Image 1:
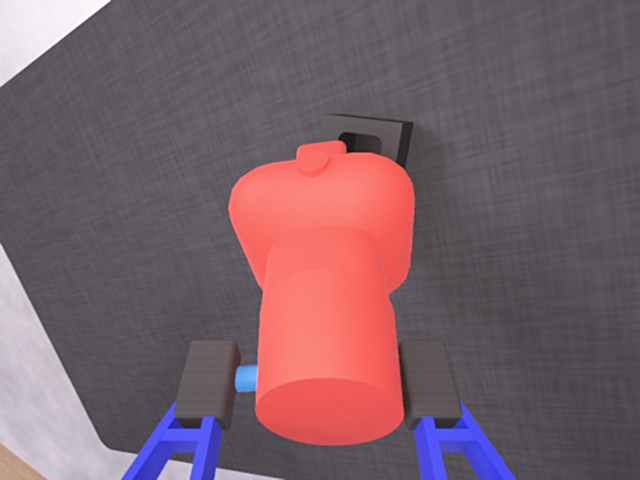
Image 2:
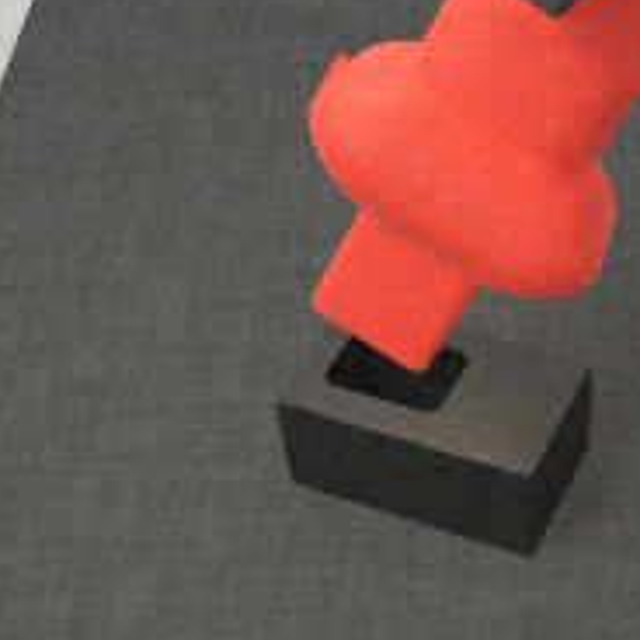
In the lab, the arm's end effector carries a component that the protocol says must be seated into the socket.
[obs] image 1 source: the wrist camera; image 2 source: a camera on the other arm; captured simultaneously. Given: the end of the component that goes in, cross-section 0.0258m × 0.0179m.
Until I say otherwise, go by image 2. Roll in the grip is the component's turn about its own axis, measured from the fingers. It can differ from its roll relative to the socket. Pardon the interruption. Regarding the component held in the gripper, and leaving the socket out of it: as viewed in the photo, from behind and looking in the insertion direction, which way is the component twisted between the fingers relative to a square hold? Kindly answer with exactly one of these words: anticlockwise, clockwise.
anticlockwise
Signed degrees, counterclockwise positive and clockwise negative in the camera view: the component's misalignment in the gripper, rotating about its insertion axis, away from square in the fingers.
8.2°
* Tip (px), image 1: [325, 170]
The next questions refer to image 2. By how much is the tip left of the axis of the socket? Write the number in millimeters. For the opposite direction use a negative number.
3
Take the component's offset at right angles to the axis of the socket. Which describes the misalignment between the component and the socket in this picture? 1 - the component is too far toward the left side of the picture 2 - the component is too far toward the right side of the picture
1
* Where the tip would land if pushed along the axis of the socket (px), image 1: [341, 165]
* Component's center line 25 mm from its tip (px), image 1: [325, 213]
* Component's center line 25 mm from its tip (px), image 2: [437, 222]
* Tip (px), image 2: [375, 324]
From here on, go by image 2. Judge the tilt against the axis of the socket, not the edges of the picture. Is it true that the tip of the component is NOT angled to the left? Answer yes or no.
no
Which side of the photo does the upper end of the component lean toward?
The right.
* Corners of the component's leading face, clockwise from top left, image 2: [333, 275], [437, 340], [419, 375], [309, 306]
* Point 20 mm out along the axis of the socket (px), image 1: [339, 173]
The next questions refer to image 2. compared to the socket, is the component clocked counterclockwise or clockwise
counterclockwise
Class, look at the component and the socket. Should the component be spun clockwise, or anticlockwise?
clockwise
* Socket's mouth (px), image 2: [396, 368]
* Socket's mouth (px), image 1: [356, 166]
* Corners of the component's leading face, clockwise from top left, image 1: [297, 145], [343, 139], [349, 193], [308, 197]
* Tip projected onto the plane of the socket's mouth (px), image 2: [384, 390]
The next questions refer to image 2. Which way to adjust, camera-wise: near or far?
Far.
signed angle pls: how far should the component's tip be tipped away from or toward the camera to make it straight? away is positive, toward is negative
+9.2°
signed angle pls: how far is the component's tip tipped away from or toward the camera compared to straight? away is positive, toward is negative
-9.2°
